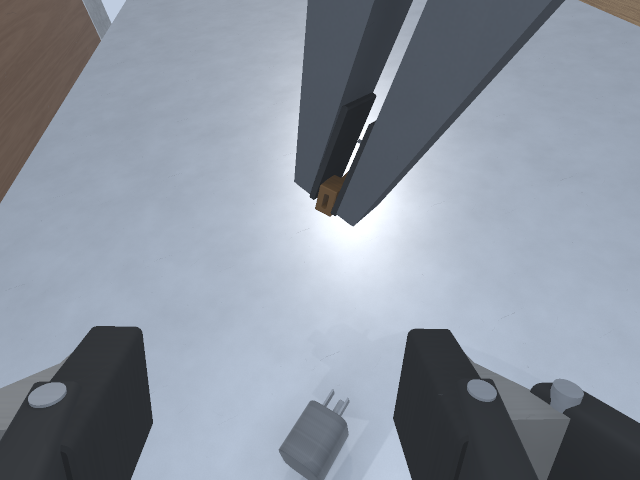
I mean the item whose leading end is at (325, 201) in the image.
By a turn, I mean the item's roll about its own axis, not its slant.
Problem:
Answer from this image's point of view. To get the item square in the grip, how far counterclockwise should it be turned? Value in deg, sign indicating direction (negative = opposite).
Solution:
-8
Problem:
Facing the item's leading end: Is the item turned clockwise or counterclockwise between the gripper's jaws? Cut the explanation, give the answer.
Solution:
Counterclockwise
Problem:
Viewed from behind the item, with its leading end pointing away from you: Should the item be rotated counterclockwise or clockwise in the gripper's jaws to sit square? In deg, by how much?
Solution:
8 degrees counterclockwise
